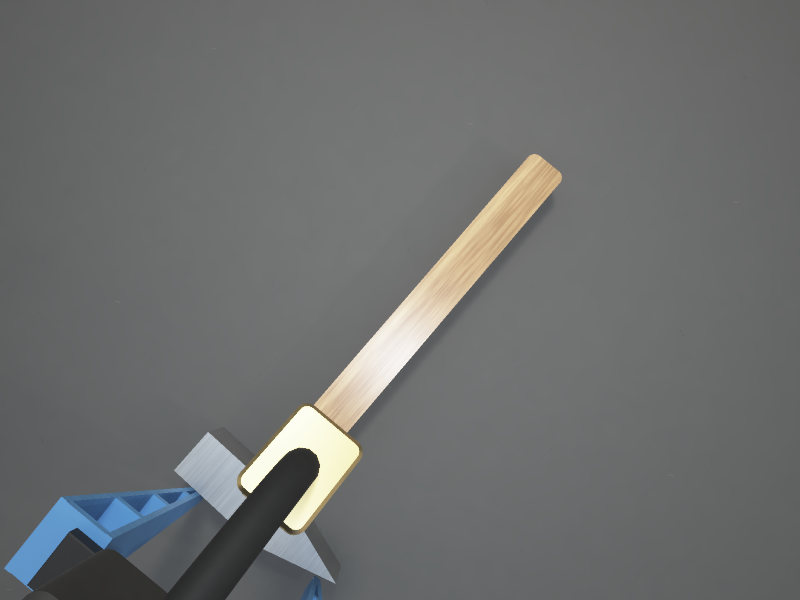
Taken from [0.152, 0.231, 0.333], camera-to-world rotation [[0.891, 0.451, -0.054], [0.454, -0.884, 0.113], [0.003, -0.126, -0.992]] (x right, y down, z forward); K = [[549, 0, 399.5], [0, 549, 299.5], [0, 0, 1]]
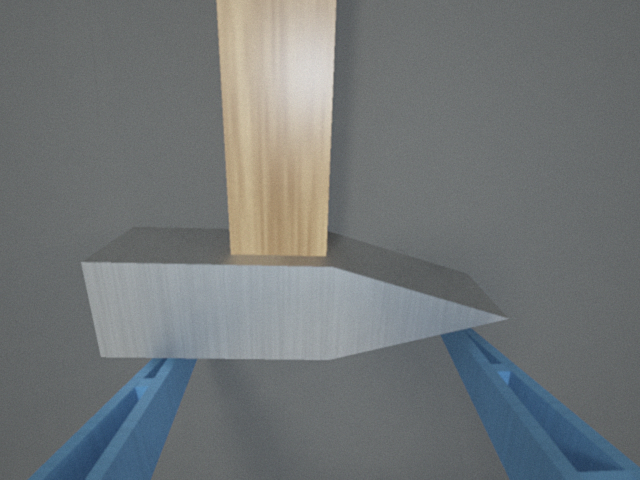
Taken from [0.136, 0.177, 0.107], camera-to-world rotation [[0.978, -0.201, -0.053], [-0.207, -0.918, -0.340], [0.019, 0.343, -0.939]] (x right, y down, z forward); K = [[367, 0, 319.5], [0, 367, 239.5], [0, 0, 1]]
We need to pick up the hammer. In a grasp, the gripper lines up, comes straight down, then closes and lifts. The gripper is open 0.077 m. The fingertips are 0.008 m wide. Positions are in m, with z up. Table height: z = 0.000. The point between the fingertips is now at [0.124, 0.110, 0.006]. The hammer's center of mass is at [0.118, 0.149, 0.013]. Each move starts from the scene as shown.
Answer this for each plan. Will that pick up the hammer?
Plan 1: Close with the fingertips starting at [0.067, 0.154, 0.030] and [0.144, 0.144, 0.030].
No.
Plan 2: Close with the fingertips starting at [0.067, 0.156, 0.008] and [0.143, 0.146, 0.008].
Yes.
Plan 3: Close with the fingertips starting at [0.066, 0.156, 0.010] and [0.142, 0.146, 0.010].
Yes.
